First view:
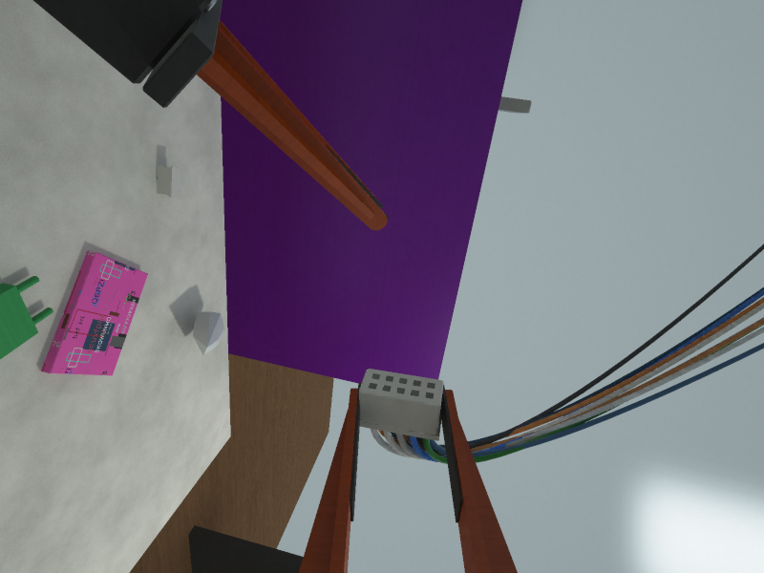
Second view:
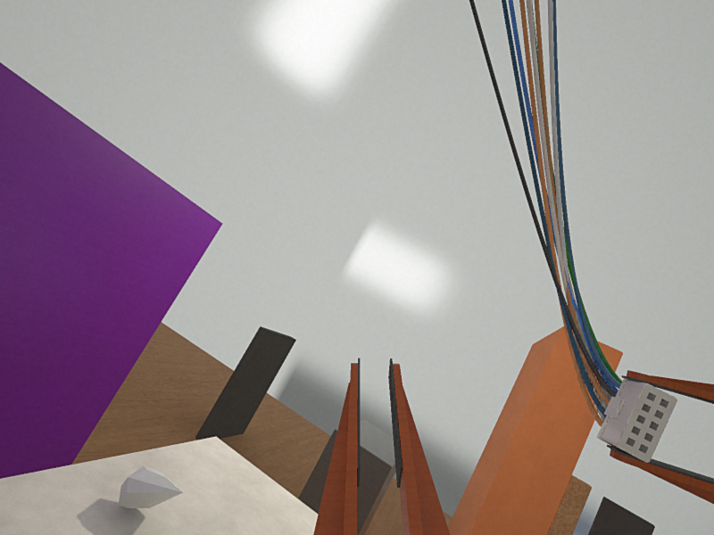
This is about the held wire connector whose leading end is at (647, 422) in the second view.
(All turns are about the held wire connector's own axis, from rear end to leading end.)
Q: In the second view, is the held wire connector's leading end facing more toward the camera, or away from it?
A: Toward
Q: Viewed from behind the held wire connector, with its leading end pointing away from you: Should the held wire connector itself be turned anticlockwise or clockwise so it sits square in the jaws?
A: Clockwise
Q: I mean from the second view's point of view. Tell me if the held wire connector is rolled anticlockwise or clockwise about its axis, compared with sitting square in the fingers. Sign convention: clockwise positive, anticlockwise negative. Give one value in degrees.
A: 12
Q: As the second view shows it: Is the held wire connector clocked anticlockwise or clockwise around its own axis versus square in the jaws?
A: Clockwise
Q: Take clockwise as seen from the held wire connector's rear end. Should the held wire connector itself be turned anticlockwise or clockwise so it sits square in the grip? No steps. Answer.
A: Clockwise
